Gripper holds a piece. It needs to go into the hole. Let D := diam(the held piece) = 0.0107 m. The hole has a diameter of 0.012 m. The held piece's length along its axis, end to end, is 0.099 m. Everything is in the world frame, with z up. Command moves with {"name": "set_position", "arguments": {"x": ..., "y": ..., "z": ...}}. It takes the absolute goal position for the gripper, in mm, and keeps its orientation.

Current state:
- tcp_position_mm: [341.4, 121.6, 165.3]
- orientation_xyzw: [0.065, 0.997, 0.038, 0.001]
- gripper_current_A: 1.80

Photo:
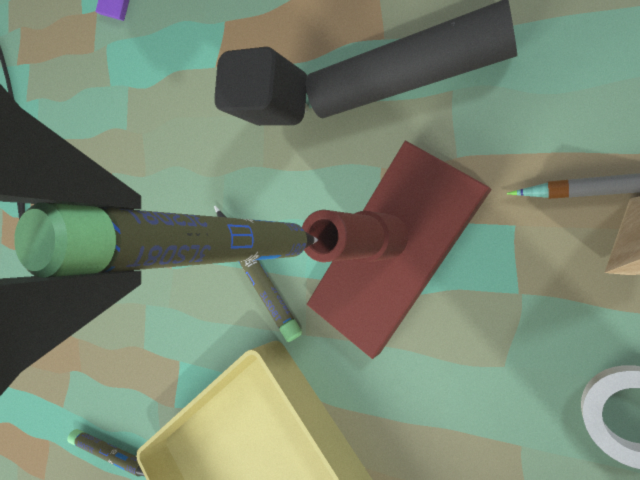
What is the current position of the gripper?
[341.4, 121.6, 165.3]
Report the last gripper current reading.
1.80 A
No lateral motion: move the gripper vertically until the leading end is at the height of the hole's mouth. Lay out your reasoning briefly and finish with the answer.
Now at [341.4, 121.6, 165.3]
Move by [0.0, 0.0, -0.2]
x: 341.4 + 0.0 = 341.4
y: 121.6 + 0.0 = 121.6
z: 165.3 - 0.2 = 165.1
Final answer: {"name": "set_position", "arguments": {"x": 341.4, "y": 121.6, "z": 165.1}}
